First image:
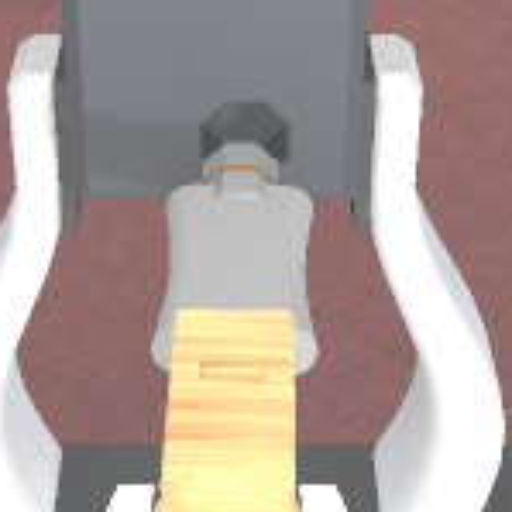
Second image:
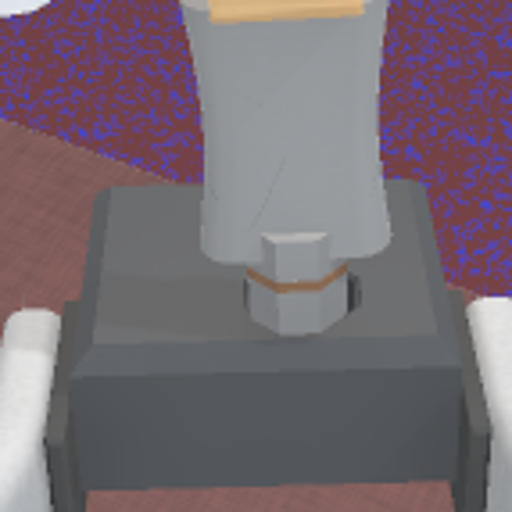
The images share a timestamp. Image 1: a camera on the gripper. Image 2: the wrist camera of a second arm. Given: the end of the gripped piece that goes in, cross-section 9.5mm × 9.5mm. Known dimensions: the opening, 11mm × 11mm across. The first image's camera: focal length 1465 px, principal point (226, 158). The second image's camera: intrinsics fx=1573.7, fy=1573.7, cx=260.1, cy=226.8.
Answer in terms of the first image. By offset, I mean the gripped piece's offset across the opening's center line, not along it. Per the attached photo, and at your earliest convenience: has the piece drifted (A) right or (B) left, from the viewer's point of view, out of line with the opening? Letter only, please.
B
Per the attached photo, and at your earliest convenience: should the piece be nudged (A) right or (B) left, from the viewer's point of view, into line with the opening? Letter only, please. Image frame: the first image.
A
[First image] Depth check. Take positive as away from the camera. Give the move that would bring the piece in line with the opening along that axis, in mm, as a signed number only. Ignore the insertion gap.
-3.9
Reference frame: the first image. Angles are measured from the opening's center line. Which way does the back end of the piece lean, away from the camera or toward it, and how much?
Away from the camera, 3 degrees.
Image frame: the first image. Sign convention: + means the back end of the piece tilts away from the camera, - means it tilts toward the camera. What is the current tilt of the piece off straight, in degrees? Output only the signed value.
+3
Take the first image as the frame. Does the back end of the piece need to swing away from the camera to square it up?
No
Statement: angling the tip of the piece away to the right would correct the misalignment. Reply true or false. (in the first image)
false
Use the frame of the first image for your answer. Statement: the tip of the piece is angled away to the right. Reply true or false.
true
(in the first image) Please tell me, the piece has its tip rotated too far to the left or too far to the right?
Too far to the right.
